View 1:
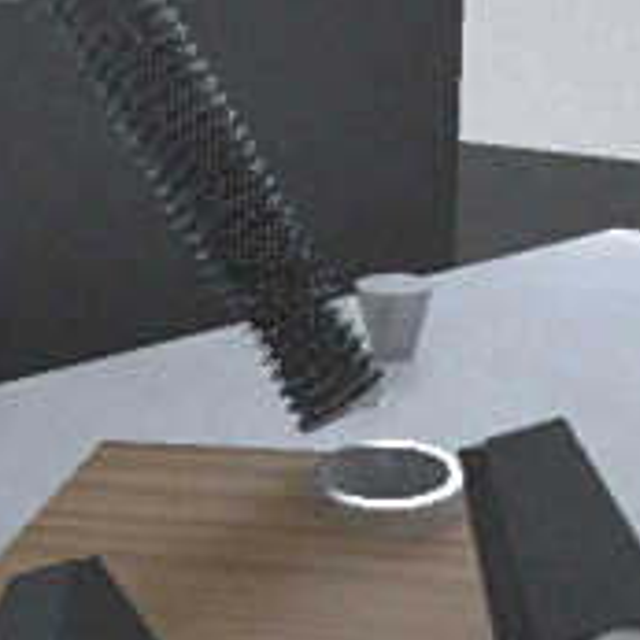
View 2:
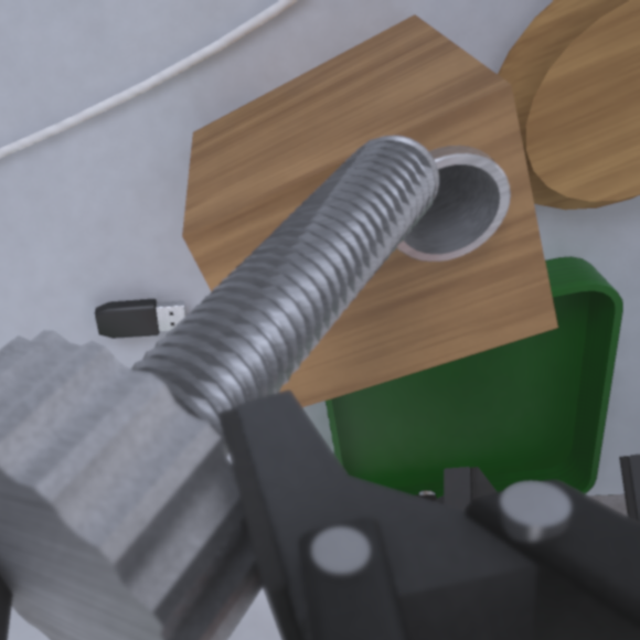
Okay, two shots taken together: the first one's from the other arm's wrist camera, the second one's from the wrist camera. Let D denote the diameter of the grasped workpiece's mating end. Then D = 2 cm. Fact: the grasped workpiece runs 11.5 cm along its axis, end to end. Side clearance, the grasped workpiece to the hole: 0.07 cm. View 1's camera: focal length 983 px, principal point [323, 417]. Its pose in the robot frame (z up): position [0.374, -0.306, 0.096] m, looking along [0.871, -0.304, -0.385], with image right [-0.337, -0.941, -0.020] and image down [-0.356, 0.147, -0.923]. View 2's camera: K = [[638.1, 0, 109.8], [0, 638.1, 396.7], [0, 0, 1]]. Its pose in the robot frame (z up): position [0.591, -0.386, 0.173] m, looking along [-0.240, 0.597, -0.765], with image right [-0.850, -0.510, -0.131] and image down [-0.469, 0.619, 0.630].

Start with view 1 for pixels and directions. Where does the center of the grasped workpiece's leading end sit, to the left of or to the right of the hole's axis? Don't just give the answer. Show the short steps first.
Tip at [346, 407], hole at [387, 471]
Gap along the axis ≈ 5.0 mm
Pushed straight in, it lands at [346, 432]
Its miss has a component of 40.5 px to the left
Scale that way ≈ 5.73 px/mm
Offset = 40.5 / 5.73 = 7.1 mm
Final answer: Left
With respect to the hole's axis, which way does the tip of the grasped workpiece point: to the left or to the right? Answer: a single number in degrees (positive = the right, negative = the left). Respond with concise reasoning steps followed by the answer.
Tip at [346, 407]
50 mm back along its center line: [200, 162]
If it were straight, that would be at [342, 119]
The difference has a component of 148.8 px to the left
At about 5.95 px/mm, that's 148.8 / 5.95 = 25.0 mm
Its back end leans asin(25.0 / 50) = 30° that way, so its tip points to the right
Final answer: 30
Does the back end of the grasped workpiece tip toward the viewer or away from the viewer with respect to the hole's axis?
Away
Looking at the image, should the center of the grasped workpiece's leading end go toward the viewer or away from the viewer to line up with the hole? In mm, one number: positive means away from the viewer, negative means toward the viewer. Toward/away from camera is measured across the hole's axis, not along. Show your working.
View 1: tip at [346, 407], hole at [387, 471]
View 2: tip at [392, 179], hole at [447, 211]
Let g be the gap along the axis, d the offset away from view 1's camera, and s the offset to the right in view 1
s ≈ -7.1 mm
In view 1 it looks 11.4 mm out along the axis: 0.9 g + 0.44 d + 0.01 s = 11.4
In view 2 it looks -12.2 mm out along the axis: 0.49 g - 0.87 d + 0.11 s = -12.2
Solving: g = 5.0 mm, d = 15.9 mm
Final answer: -15.9
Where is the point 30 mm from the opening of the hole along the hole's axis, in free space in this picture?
[388, 297]
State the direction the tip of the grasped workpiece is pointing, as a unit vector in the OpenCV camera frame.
[0.51, 0.85, 0.13]
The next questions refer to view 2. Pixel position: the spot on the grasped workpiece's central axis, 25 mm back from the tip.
[341, 234]
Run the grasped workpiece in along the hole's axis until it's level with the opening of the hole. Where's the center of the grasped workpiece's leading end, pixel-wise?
[388, 170]
